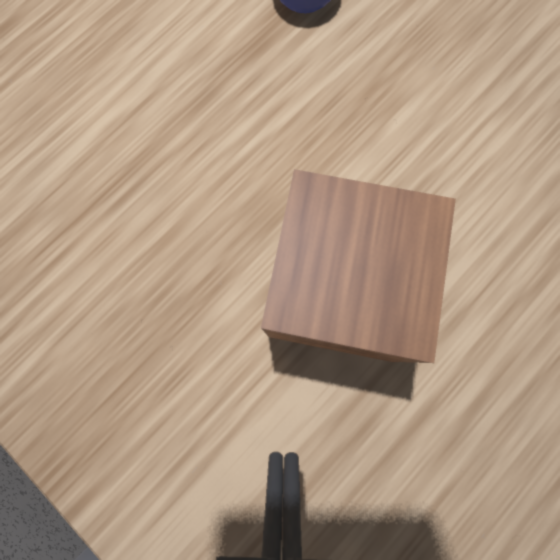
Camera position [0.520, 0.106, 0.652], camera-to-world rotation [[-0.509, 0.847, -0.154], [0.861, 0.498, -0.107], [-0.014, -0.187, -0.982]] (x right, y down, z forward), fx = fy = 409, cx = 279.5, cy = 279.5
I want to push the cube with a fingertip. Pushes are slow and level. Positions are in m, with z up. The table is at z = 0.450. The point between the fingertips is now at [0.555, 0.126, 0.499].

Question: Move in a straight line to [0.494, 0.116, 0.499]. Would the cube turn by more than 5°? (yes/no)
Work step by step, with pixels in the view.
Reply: The push goes from [283, 474] to [342, 310].
In the view, it goes mostly up.
The center of mass is at [348, 277]. Projected to the push's height, it's at [355, 268].
The push's line passes through the center of mass.
Pushing up, through the center of mass, slides it with almost no turn.
Answer: no

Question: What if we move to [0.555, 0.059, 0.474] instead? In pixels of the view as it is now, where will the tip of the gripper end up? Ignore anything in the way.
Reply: [148, 371]

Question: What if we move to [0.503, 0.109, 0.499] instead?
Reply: [314, 321]

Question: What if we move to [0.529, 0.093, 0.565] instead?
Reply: [209, 359]

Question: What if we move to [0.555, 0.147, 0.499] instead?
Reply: [336, 508]

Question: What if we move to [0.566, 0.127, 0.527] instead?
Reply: [266, 540]

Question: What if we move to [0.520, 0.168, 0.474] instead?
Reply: [415, 435]

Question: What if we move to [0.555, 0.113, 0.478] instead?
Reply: [255, 441]

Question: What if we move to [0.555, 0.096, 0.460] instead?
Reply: [226, 413]
